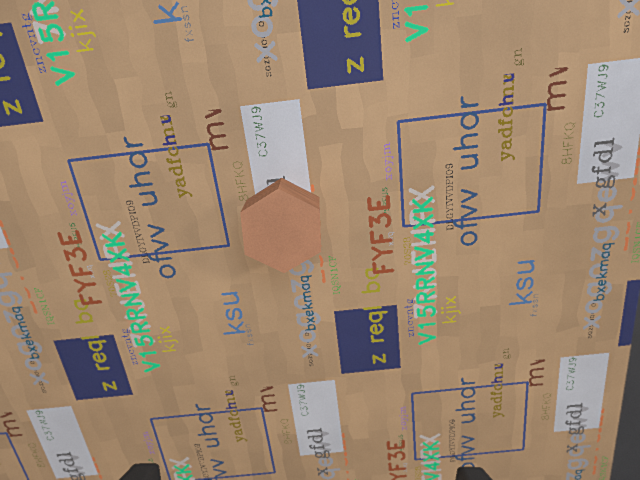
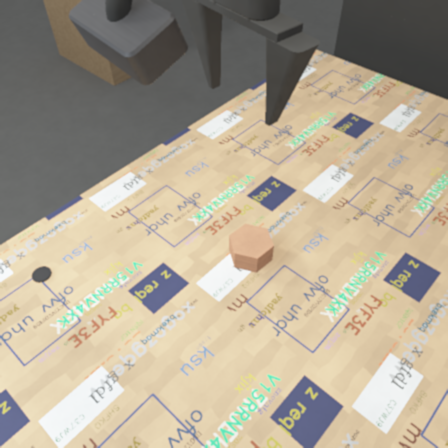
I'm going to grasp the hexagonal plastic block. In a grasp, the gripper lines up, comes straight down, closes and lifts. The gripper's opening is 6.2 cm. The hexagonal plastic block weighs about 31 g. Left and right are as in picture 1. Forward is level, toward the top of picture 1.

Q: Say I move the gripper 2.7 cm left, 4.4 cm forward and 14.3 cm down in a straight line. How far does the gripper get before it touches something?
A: All the way
